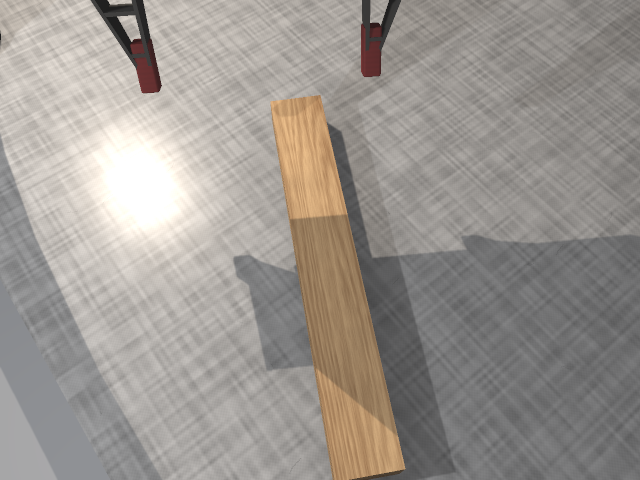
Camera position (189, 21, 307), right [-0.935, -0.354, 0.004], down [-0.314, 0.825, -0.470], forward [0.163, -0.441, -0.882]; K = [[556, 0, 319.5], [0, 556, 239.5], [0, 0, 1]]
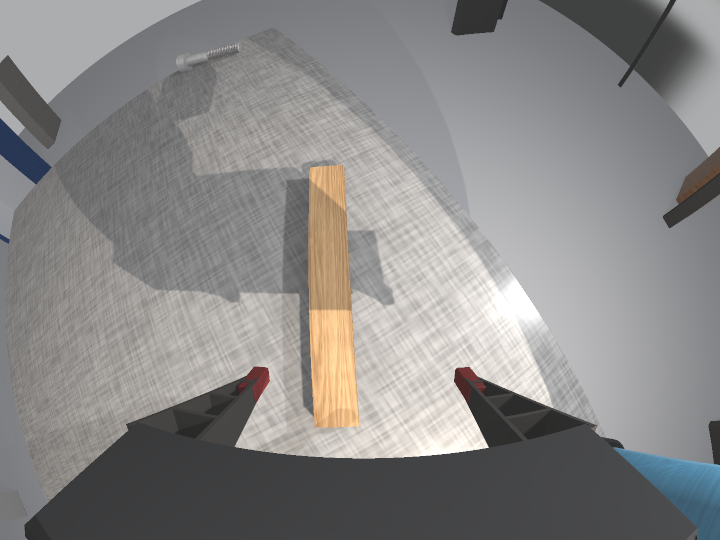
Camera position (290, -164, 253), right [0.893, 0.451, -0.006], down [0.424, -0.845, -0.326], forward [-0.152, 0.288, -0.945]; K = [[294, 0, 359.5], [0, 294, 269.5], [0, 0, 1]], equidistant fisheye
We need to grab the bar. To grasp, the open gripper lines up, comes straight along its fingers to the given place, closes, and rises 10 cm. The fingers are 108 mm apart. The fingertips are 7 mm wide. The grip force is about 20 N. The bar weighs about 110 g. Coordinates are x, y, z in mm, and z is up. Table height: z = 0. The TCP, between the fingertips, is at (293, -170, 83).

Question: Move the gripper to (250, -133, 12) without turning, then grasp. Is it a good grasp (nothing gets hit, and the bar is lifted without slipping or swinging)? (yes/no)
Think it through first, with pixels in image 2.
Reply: Open fingertips: (273, 310) and (400, 312)
Their height above the table: 12 mm
Way in: clear.
The fingers overlap it by 14 mm from their tips.
Width at the pads: 34 mm
Once gripped, the pads press on it about 5° from head-on.
Weight: about 110 g
Center of mass: (330, 283)
The pads can hold that.
Answer: yes

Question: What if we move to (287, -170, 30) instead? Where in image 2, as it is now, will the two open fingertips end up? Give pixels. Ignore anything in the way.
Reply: (283, 370) and (426, 371)

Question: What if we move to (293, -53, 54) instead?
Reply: (359, 233) and (493, 235)
